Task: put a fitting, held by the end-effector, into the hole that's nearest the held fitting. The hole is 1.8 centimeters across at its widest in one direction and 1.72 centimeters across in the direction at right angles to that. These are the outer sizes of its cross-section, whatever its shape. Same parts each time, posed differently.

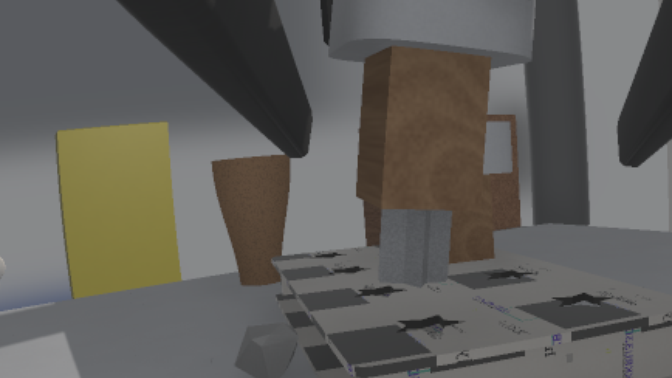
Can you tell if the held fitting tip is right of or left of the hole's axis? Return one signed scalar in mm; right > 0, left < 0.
-3

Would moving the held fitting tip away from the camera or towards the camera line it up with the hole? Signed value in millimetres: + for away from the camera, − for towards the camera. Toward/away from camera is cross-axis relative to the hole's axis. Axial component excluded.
7
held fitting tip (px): (409, 279)
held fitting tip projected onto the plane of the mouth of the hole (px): (413, 332)
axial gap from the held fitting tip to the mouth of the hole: 13 mm

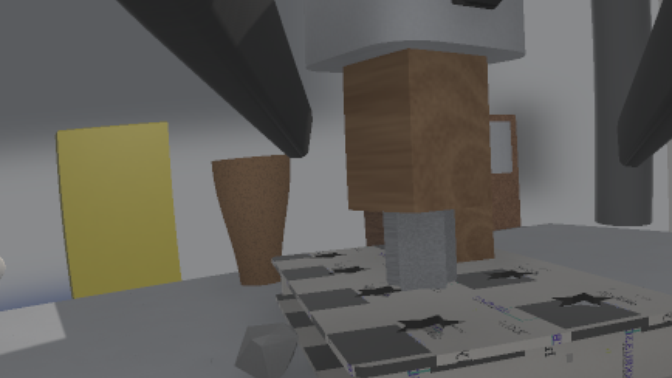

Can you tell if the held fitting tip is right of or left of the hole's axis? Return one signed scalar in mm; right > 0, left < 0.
0

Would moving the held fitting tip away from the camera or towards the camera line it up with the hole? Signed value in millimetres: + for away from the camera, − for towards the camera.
8
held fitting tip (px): (422, 284)
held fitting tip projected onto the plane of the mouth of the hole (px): (426, 333)
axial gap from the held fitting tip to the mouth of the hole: 11 mm

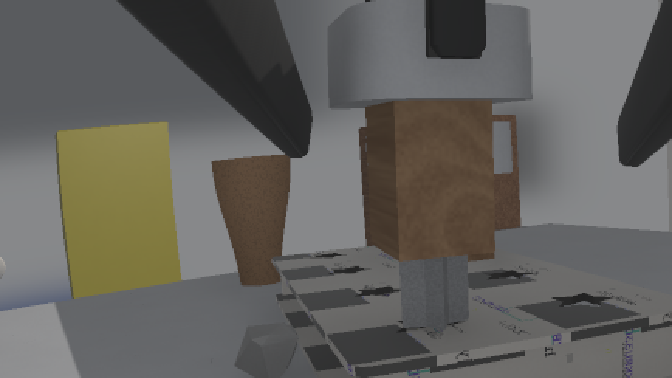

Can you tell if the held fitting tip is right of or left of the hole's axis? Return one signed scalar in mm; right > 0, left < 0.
1

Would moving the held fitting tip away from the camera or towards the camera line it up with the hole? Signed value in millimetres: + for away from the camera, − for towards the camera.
5
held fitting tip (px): (432, 321)
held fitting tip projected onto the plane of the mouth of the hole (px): (433, 329)
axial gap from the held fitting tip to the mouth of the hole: 2 mm

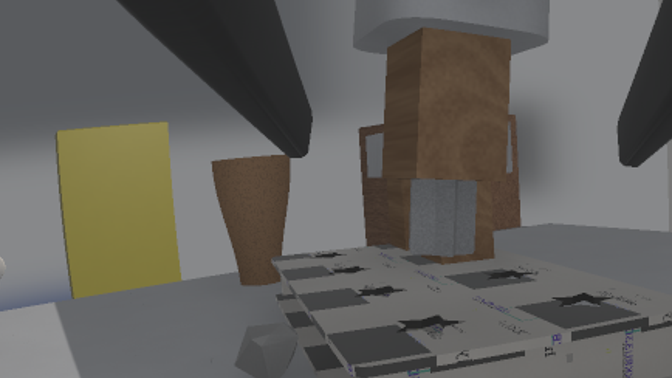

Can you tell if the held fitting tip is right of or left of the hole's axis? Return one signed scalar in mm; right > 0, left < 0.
4

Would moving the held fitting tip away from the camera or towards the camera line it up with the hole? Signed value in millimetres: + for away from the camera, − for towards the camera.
0
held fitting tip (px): (438, 253)
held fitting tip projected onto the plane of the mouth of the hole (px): (442, 322)
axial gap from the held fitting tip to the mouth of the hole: 17 mm

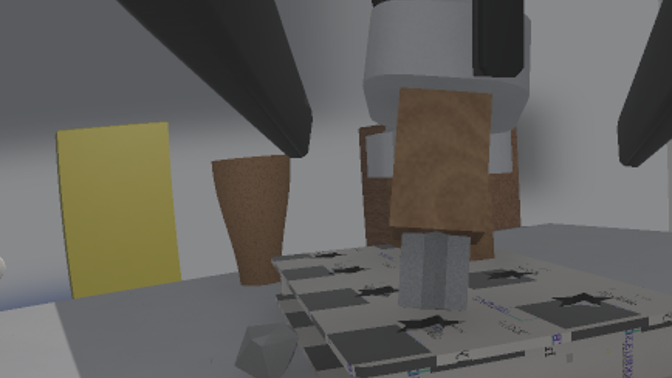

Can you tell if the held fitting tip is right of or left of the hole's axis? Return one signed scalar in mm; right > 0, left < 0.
1

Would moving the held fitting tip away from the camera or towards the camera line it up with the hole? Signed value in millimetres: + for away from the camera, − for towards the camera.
1
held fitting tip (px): (432, 308)
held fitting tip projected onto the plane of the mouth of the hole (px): (433, 324)
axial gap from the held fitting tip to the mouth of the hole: 4 mm

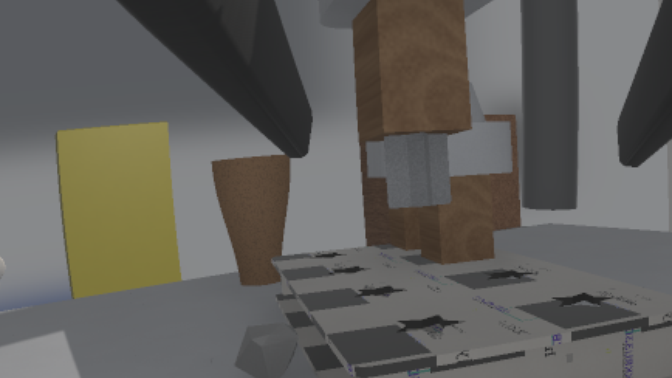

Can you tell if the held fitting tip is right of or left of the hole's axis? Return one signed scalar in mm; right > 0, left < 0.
-1

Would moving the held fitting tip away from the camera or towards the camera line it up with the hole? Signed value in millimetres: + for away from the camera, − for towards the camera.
-9
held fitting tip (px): (417, 206)
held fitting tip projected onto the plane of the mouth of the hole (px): (424, 316)
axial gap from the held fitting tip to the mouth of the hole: 28 mm

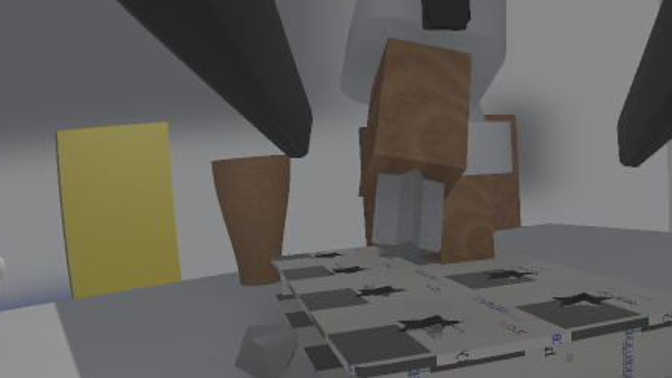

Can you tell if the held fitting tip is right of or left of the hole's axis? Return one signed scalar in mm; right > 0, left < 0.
-4

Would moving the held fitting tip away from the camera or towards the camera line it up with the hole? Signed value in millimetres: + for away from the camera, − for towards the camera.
2
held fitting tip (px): (404, 251)
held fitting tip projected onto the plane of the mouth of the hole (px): (409, 328)
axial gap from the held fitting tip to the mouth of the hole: 19 mm

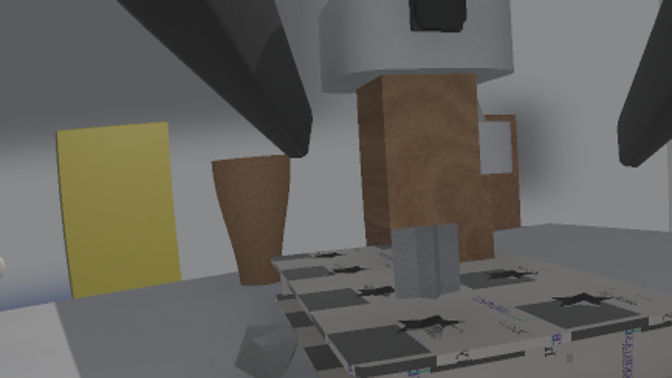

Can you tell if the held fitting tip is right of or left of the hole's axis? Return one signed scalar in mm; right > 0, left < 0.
0

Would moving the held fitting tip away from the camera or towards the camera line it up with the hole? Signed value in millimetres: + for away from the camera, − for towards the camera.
0
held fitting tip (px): (425, 293)
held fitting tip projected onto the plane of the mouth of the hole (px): (427, 324)
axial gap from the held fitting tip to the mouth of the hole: 8 mm
